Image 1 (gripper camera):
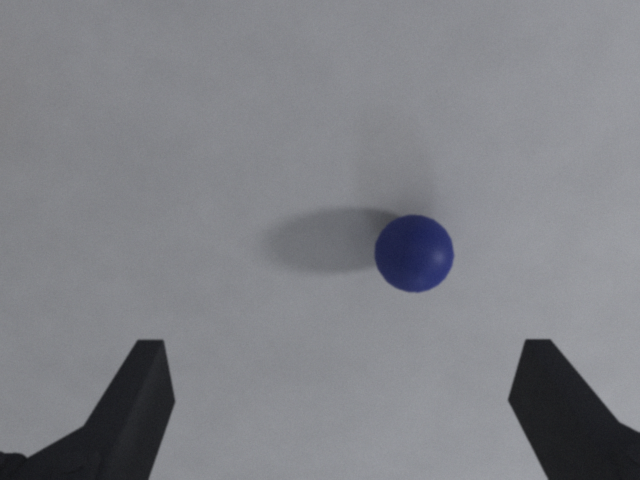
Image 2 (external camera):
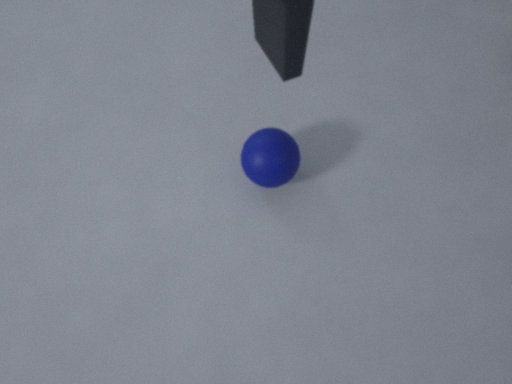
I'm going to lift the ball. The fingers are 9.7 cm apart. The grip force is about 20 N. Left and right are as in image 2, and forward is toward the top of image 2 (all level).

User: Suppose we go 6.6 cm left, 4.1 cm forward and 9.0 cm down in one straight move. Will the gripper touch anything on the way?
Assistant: No.
